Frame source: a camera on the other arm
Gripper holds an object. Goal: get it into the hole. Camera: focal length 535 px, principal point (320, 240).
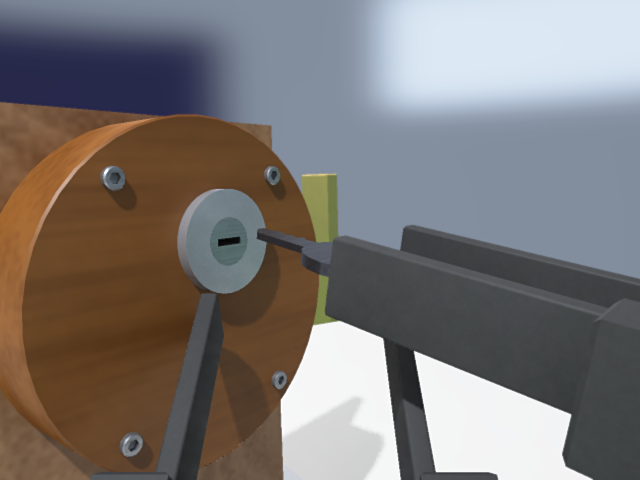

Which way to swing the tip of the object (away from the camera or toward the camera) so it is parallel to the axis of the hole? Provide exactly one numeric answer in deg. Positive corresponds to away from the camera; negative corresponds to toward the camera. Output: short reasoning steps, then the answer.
Tip at (260, 231)
20 mm back along its center line: (314, 248)
If it were straight, that would be at (315, 235)
The difference has a component of 0.9 px away from the camera
At about 2.5 px/mm, that's 0.9 / 2.5 = 0.4 mm
Its rear end leans asin(0.4 / 20) = 1° that way, so its tip points toward the camera
So: 1
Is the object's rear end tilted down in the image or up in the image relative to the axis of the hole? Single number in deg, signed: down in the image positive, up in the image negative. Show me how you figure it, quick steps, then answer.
Tip at (260, 231)
20 mm back along its center line: (314, 248)
If it were straight, that would be at (315, 235)
The difference has a component of 13.5 px down in the image
At about 3.92 px/mm, that's 13.5 / 3.92 = 3.4 mm
Its rear end leans asin(3.4 / 20) = 10° that way, so its tip points up in the image
So: 10
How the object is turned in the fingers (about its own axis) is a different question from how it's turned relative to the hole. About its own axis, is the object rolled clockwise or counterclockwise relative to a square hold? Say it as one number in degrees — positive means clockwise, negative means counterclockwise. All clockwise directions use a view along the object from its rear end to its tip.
0
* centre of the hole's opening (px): (229, 241)
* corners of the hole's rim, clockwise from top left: (217, 239), (240, 236), (240, 243), (218, 246)
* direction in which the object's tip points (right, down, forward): [-0.76, -0.22, 0.61]
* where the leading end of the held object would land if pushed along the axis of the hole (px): (228, 229)
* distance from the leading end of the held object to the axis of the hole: 3.4 mm
